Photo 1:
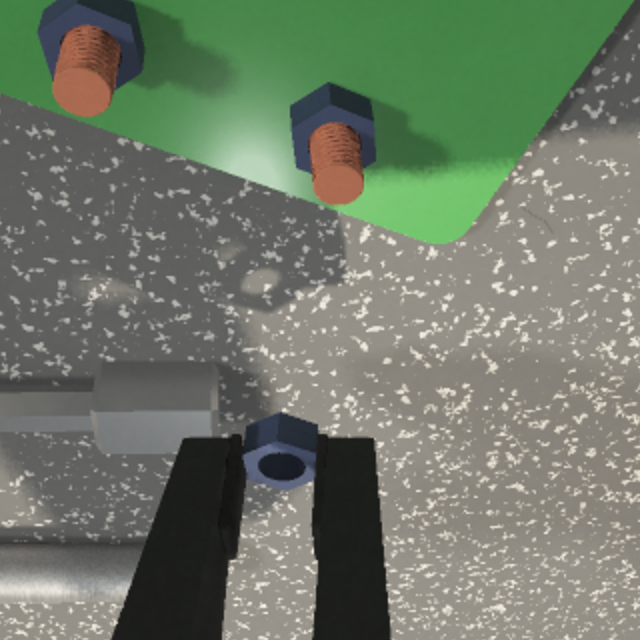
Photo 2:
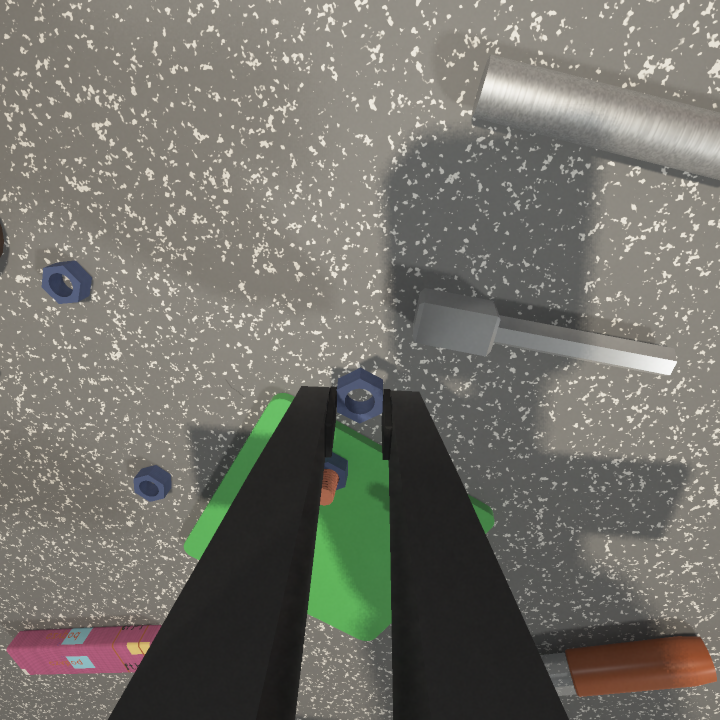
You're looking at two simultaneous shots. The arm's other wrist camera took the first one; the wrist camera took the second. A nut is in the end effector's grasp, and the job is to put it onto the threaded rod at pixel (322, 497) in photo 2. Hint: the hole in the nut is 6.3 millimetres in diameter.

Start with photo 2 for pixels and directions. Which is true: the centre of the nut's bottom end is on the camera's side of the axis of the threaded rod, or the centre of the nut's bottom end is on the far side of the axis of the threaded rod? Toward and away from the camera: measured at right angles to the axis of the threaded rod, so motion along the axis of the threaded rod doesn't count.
Camera's side
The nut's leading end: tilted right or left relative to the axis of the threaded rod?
Left
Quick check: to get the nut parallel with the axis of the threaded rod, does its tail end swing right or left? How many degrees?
Left, 6°
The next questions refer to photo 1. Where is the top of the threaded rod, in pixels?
x=338, y=185
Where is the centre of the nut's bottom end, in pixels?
x=284, y=436
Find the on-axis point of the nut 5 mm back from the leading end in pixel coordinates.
x=281, y=466
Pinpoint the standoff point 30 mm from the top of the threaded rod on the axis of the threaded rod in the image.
x=360, y=386
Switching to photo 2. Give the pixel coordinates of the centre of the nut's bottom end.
x=360, y=389
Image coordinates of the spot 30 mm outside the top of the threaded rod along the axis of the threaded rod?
x=294, y=597
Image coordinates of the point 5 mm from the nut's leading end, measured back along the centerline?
x=359, y=401
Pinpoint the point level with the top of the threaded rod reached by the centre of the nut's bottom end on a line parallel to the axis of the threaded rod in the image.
x=363, y=377
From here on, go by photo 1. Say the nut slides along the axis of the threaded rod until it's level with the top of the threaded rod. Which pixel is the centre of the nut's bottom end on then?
x=283, y=407
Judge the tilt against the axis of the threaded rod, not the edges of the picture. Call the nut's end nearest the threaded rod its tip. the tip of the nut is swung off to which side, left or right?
right
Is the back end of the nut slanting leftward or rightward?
It slants leftward.
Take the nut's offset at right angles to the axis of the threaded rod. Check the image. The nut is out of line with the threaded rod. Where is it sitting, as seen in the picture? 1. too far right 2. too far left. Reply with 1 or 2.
2
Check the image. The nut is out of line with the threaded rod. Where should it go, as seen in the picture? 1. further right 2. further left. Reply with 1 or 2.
1
